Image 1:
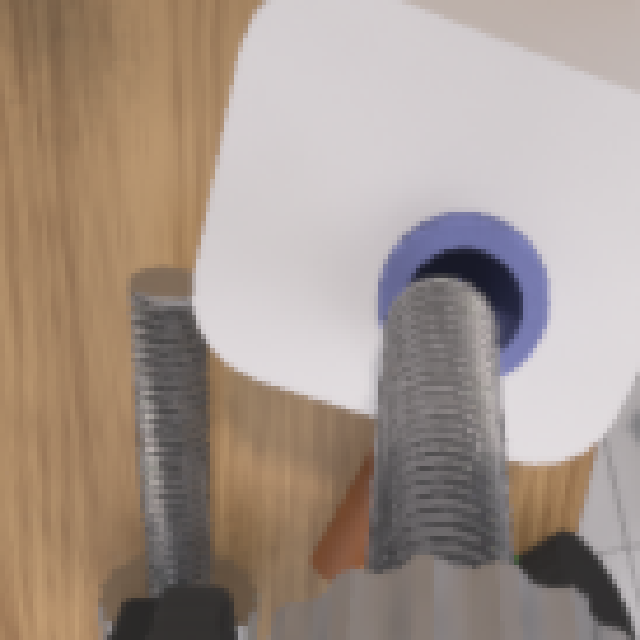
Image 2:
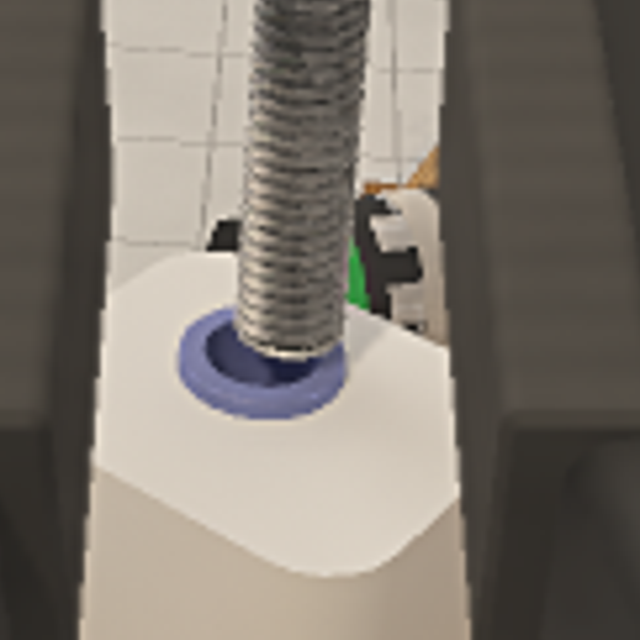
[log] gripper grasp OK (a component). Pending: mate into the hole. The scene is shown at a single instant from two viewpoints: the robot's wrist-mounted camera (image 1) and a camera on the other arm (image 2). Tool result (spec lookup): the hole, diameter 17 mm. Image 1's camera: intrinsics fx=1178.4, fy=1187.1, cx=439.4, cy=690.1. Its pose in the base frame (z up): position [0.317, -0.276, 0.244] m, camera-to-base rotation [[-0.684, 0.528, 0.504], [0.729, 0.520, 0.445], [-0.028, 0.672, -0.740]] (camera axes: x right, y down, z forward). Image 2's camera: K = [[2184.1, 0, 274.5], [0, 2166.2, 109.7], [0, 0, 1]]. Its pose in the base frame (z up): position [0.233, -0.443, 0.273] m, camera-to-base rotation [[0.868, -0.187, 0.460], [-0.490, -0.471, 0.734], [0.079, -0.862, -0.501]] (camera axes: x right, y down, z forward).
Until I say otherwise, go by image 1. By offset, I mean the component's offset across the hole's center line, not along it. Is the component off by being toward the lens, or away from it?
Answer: Away from the lens, 2 mm.
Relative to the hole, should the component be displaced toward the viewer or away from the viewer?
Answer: Toward the viewer
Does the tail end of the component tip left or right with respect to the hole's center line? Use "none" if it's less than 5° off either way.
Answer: none
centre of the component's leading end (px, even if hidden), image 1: [440, 329]
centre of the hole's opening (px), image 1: [463, 307]
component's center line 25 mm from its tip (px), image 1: [440, 422]
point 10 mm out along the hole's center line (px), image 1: [462, 340]
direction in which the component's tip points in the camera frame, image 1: [0.00, -0.68, 0.73]
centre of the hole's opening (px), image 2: [262, 351]
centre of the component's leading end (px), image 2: [288, 330]
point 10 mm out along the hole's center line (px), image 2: [268, 294]
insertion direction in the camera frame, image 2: [-0.08, 0.86, 0.50]
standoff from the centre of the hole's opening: 4 mm
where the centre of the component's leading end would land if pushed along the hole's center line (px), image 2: [286, 350]
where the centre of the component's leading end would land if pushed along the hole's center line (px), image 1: [441, 317]
